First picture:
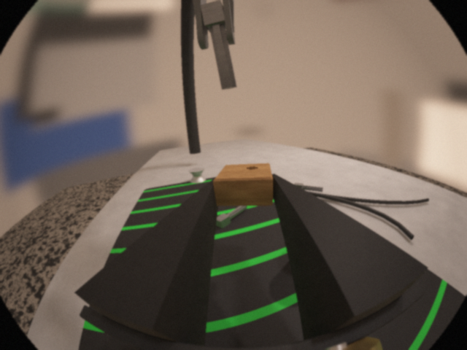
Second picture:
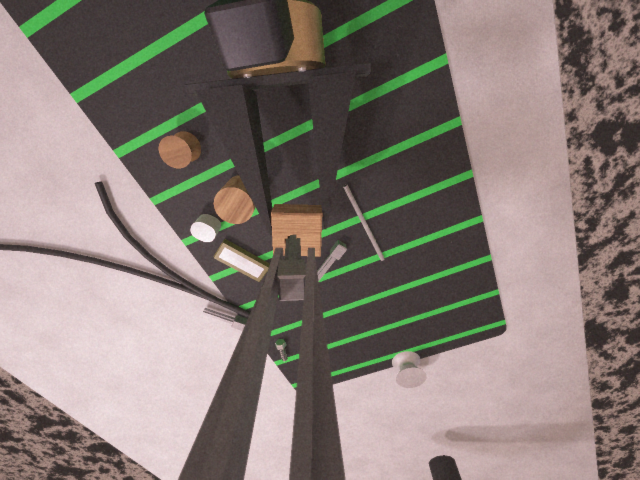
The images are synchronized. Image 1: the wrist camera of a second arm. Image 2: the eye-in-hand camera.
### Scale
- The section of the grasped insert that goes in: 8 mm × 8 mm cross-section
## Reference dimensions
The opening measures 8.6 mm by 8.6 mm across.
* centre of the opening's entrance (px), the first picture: [252, 168]
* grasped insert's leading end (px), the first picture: [229, 88]
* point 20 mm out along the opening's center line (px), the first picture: [250, 141]
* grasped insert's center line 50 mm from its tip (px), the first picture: [213, 12]
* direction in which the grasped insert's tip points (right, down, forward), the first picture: [0.18, 0.89, 0.42]
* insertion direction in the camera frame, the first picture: [0.09, 0.95, 0.31]
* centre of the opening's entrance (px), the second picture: [290, 240]
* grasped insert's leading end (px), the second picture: [293, 241]
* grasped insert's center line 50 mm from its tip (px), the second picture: [292, 282]
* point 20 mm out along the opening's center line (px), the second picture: [287, 253]
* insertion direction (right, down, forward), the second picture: [0.00, -0.45, 0.89]
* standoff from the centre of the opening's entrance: 53 mm
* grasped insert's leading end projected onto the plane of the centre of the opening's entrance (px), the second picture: [299, 207]
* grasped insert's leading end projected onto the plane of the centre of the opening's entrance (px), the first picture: [237, 181]
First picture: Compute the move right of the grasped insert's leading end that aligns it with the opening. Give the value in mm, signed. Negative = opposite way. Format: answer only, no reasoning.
10
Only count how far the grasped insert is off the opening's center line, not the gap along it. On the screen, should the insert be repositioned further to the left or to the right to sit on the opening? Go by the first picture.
It should be repositioned further to the right.
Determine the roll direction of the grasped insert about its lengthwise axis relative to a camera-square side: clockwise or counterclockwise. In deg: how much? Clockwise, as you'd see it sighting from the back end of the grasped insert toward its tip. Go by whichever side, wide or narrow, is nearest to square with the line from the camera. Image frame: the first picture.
Hard to tell from this view: probably between 17° clockwise and 15° counterclockwise. I'd look again from closer, or from another side.
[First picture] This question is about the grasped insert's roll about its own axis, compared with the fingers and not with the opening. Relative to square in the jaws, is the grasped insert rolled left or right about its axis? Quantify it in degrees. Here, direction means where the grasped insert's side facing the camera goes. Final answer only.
0°
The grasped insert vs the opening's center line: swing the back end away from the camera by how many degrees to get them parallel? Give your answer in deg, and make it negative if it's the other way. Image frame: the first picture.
7
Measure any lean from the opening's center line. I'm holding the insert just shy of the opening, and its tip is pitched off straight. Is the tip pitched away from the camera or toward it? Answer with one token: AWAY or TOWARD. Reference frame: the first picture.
AWAY
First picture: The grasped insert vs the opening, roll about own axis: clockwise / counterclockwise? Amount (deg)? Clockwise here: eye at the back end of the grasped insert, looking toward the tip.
counterclockwise, 2°
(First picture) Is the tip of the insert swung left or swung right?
It's swung right.
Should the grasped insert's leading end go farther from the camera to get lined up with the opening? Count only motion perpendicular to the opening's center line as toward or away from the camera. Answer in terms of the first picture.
yes
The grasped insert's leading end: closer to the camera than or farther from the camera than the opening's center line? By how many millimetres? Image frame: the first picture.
closer, 26 mm
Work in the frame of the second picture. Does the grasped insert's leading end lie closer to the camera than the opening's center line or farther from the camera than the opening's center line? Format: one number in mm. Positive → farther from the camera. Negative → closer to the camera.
-28
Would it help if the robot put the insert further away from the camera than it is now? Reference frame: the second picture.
Yes
